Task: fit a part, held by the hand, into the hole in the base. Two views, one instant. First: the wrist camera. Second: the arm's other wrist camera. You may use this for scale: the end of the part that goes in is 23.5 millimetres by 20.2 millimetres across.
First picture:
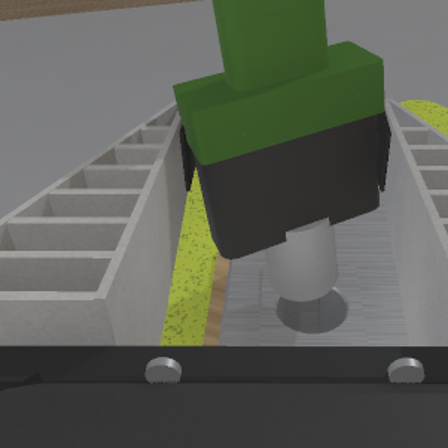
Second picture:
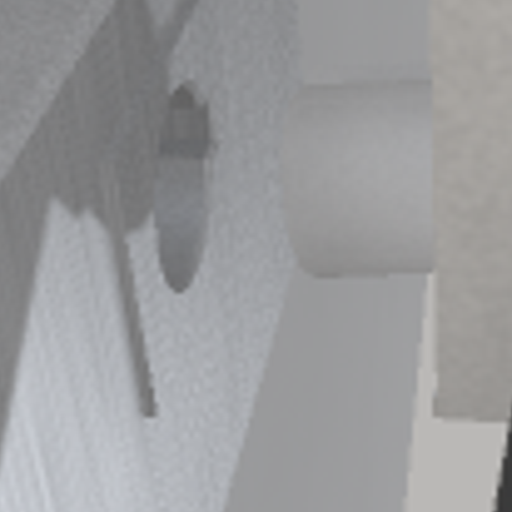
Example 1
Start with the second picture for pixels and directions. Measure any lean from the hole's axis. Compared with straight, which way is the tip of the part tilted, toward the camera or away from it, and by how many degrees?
Away from the camera, 4°
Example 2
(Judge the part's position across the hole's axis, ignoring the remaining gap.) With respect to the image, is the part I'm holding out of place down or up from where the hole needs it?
up
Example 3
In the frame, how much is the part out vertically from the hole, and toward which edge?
1 mm, toward the top edge
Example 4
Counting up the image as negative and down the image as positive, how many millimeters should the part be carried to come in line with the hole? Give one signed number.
+1 mm
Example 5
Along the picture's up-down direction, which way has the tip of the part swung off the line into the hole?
Downward
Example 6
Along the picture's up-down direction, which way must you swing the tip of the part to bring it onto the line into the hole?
Upward
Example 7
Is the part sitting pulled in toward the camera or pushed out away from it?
Pulled in toward the camera, 3 mm.
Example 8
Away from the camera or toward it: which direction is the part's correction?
Away from the camera.
